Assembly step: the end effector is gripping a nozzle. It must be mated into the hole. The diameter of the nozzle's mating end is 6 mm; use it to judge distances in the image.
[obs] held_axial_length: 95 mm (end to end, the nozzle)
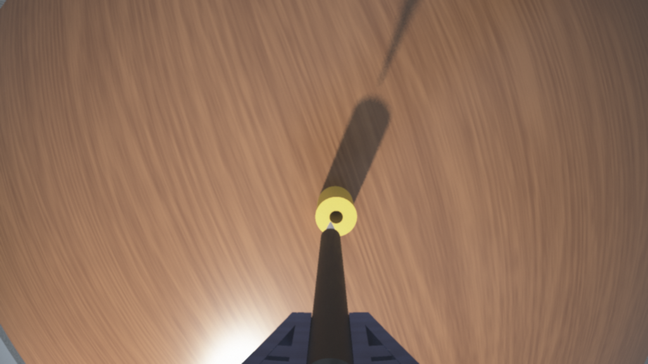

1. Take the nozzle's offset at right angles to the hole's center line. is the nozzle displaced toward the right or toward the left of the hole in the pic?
toward the left

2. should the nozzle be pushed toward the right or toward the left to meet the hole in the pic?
toward the right

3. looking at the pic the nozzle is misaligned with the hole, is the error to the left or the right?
to the left

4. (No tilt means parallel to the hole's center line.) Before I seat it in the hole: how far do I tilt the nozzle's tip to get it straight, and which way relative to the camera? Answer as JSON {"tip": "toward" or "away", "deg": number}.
{"tip": "toward", "deg": 4}

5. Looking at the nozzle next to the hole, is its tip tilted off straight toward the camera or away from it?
Its tip is tilted off away from the camera.

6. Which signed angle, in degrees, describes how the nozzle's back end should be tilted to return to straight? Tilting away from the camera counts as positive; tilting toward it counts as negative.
+4°
